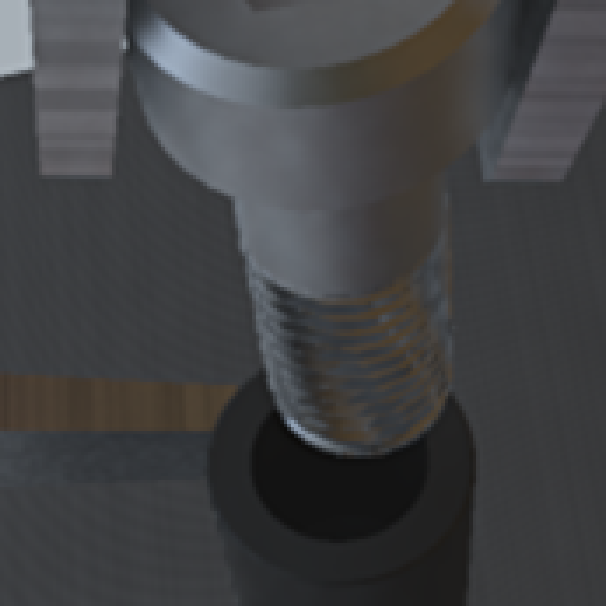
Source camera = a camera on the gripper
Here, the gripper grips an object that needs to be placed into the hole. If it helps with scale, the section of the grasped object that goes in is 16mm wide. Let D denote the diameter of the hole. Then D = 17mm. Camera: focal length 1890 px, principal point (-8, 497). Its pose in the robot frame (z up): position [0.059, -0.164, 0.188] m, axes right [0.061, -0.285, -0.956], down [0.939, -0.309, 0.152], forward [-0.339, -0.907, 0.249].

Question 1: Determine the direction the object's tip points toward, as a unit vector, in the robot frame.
[0.08, -0.99, 0.07]
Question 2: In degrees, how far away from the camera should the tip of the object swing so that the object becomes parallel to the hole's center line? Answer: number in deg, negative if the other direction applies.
0.0
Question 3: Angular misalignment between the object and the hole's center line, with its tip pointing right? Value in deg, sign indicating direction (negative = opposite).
1.3
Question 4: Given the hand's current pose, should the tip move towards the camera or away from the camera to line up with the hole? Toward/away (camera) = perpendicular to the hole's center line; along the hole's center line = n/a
towards
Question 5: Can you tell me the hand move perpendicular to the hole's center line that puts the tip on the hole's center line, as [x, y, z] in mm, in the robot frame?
[0.5, 0.3, 2.6]
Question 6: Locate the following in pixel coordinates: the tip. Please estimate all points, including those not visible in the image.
(361, 378)
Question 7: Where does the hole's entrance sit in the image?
(338, 460)
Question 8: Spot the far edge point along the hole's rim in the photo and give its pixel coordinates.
(333, 381)
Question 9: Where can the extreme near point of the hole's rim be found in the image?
(344, 542)
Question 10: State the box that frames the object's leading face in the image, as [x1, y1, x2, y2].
[278, 306, 445, 452]
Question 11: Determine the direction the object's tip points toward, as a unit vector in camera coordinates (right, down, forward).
[0.22, 0.39, 0.89]
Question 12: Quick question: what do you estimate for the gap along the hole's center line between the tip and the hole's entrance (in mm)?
15.6
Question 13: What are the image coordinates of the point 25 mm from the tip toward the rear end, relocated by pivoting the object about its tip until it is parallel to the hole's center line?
(352, 230)
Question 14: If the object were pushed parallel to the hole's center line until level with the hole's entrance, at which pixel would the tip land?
(365, 452)
